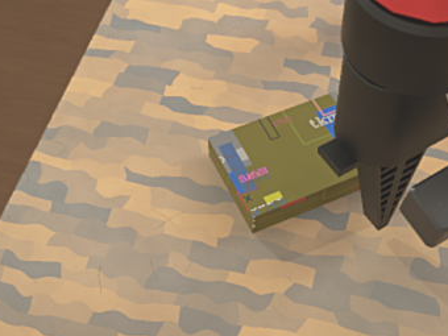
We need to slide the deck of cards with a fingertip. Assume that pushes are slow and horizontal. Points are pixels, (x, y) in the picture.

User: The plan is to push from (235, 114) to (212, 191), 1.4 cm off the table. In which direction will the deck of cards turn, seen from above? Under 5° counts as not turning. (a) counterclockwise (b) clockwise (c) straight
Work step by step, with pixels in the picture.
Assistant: In the picture, it goes mostly down.
The center of mass is at (295, 159). Projected to the push's height, it's at (296, 155).
The push's line passes left of the center of mass.
Pushing down, left of the center of mass, turns it counterclockwise.
Answer: a
